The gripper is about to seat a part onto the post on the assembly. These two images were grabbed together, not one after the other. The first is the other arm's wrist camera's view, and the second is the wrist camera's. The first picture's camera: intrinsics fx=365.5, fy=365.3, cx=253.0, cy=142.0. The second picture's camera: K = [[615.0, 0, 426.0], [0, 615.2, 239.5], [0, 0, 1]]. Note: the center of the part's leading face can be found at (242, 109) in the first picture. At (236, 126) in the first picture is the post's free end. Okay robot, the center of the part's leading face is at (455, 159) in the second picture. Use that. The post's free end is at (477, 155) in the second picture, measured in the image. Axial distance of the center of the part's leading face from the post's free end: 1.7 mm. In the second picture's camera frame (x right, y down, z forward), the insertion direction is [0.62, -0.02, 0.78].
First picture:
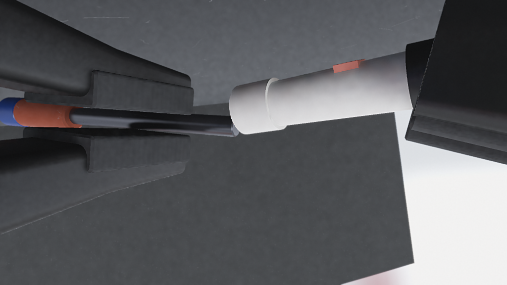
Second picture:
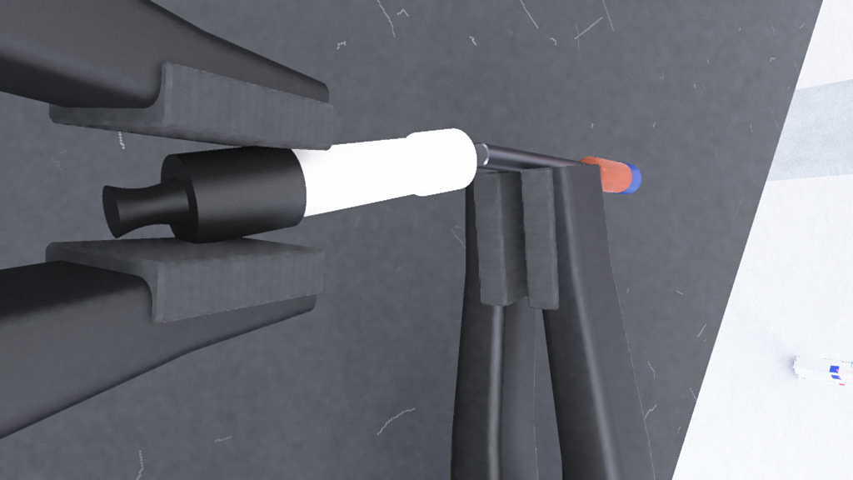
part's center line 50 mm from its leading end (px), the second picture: (232, 193)
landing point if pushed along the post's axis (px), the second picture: (460, 159)
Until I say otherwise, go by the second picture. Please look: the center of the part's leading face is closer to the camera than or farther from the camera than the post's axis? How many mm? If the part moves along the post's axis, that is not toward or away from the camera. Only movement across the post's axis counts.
farther, 4.2 mm
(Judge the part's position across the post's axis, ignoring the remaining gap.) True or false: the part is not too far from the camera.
False
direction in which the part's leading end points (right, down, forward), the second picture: [0.74, -0.19, 0.64]
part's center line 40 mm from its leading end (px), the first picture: (408, 80)
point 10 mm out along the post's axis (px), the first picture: (273, 129)
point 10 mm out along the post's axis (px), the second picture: (449, 150)
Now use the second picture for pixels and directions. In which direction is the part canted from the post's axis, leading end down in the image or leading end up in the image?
up
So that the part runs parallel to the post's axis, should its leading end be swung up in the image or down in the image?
down
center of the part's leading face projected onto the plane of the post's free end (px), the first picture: (236, 109)
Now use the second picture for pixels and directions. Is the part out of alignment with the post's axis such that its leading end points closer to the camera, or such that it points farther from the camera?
closer
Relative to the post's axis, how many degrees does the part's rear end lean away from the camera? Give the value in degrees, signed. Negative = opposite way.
8
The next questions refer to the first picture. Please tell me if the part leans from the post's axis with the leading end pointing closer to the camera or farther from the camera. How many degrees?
farther, 10°
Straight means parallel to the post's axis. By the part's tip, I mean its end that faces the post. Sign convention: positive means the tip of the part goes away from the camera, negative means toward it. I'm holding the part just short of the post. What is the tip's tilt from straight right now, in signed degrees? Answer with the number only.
10
